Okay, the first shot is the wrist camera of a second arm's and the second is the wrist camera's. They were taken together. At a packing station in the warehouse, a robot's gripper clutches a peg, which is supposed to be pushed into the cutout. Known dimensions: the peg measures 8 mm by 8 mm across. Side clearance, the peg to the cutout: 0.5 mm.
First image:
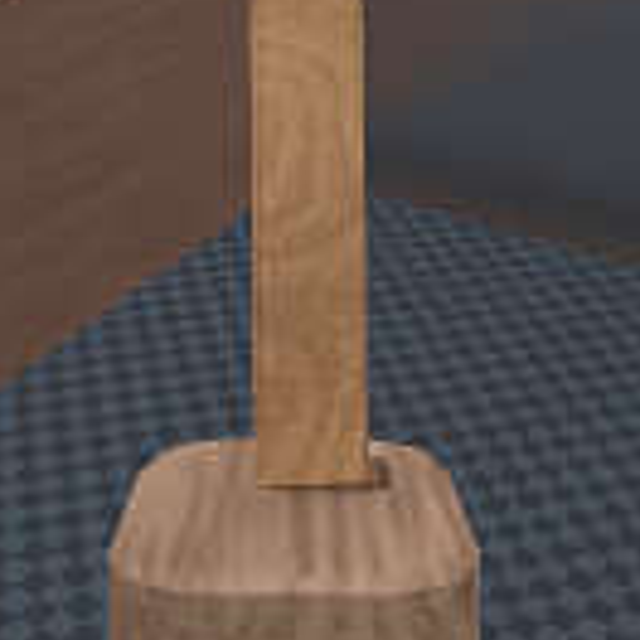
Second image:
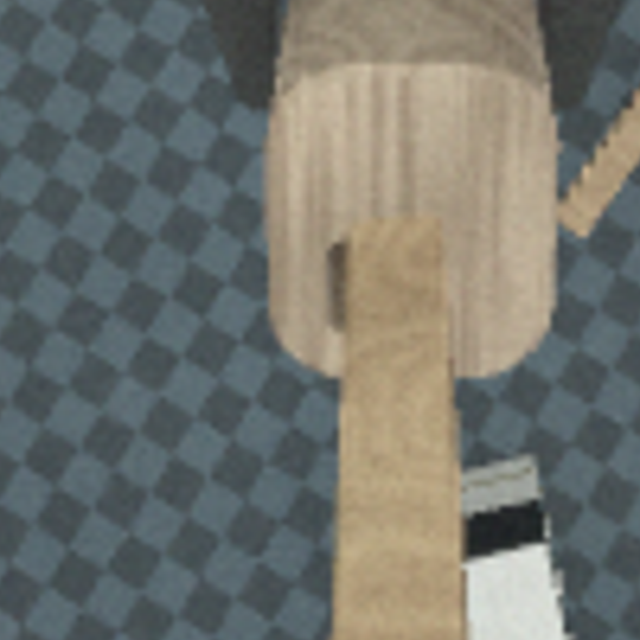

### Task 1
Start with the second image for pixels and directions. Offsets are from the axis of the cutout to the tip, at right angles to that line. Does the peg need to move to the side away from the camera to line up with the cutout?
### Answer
Yes
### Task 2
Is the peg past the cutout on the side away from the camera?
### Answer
No
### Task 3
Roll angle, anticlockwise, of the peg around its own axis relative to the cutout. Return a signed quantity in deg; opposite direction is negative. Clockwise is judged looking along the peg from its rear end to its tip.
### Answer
+6
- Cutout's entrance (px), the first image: (330, 472)
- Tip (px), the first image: (309, 472)
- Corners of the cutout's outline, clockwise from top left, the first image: (273, 455), (384, 455), (392, 491), (271, 491)
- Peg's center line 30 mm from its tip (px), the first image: (305, 73)
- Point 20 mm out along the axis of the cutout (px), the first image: (329, 215)
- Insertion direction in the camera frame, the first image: [0.00, 1.00, -0.06]
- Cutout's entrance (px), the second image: (378, 287)
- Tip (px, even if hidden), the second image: (398, 255)
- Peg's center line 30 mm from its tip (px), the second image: (401, 511)
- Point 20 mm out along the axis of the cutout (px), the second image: (374, 448)
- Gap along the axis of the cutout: 1.2 mm
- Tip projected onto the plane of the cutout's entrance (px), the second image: (398, 247)
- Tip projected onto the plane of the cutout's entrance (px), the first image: (309, 488)
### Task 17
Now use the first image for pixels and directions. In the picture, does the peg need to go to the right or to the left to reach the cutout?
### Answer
It needs to go to the right.
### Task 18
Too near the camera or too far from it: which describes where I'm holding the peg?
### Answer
Too near the camera.
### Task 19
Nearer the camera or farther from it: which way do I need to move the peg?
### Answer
Farther from it.
